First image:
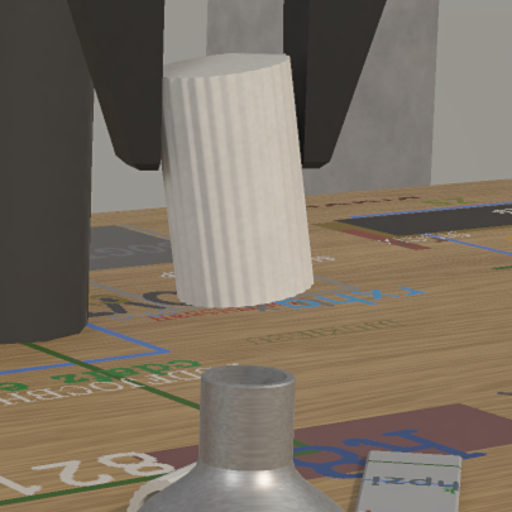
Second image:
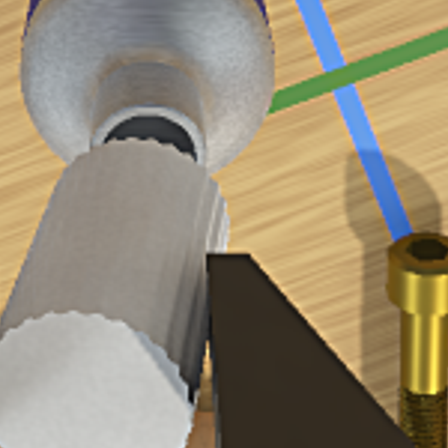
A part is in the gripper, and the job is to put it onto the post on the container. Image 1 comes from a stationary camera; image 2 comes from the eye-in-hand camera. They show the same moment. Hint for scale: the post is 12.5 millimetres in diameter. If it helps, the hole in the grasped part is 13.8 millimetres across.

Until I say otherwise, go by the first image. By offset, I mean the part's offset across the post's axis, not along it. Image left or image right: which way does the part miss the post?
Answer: Image left

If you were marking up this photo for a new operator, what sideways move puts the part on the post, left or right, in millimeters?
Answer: Right, 1 mm

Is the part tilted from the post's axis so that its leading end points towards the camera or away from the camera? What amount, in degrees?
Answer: away, 4°

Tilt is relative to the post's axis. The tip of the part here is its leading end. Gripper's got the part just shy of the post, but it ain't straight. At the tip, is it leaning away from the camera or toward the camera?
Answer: Away

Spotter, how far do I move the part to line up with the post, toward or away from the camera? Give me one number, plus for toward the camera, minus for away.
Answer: -1 mm
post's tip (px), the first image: (248, 375)
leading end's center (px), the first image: (245, 288)
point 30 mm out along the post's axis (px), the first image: (255, 148)
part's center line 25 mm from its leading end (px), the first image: (224, 100)
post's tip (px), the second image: (148, 158)
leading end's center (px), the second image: (139, 218)
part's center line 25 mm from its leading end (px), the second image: (93, 370)
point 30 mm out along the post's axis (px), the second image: (149, 316)
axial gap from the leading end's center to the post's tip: 12 mm
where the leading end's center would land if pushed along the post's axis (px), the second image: (139, 163)
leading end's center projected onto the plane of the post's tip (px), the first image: (242, 376)

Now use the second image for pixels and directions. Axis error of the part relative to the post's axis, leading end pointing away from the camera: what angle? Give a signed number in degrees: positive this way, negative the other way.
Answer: -1

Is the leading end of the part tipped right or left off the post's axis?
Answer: right
